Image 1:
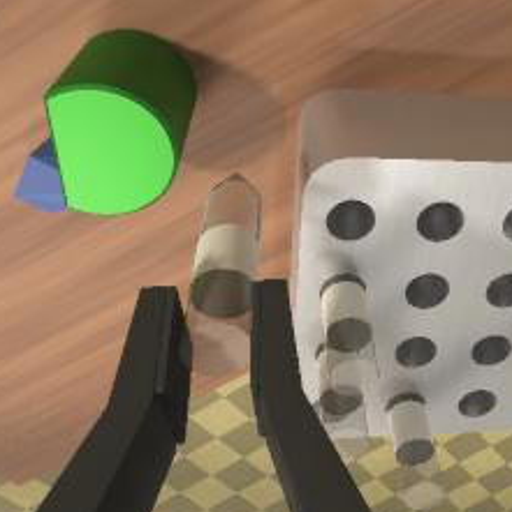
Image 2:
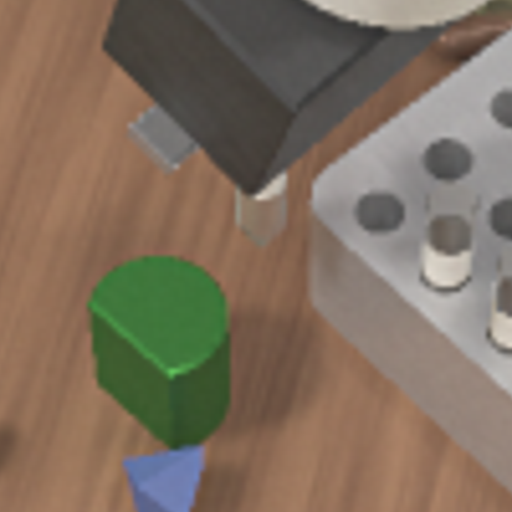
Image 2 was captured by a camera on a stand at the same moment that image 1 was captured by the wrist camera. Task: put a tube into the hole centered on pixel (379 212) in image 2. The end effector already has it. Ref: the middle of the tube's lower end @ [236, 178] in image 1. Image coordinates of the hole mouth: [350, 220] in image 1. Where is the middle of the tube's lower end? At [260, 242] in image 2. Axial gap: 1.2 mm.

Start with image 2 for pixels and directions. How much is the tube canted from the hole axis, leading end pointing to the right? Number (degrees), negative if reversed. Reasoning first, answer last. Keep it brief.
Leading end at [260, 242]
20 mm back along its center line: [260, 195]
If it were straight, that would be at [260, 195]
The difference has a component of 0.0 px to the left
At about 4.21 px/mm, that's 0.0 / 4.21 = 0.0 mm
Its rear end leans asin(0.0 / 20) = 0° that way
=> 0
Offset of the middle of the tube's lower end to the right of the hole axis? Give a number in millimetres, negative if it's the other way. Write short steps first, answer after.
Leading end at [260, 242], hole at [379, 212]
Gap along the axis ≈ 1.2 mm
Pushed straight in, it lands at [260, 244]
Its miss has a component of 117.6 px to the left
Scale that way ≈ 4.07 px/mm
Offset = 117.6 / 4.07 = 28.9 mm
=> -28.9
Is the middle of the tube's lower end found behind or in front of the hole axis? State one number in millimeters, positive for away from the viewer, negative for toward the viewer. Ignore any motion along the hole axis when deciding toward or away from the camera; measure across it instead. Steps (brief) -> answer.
Image 2: leading end at [260, 242], hole at [379, 212]
Image 1: leading end at [236, 178], hole at [350, 220]
Let g be the gap along the axis, d the offset away from image 2's camera, and s the offset to the right in image 2
s ≈ -28.9 mm
In image 2 it looks -9.1 mm out along the axis: 0.56 g + 0.83 d + 0.03 s = -9.1
In image 1 it looks -14.3 mm out along the axis: 0.58 g - 0.45 d + 0.69 s = -14.3
Solving: g = 1.3 mm, d = -10.8 mm
=> -10.8
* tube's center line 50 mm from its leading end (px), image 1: [219, 330]
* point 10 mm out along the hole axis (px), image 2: [381, 189]
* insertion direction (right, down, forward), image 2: [-0.03, 0.48, 0.88]
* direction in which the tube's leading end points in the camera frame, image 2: [-0.03, 0.48, 0.88]
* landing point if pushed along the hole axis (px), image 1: [237, 176]
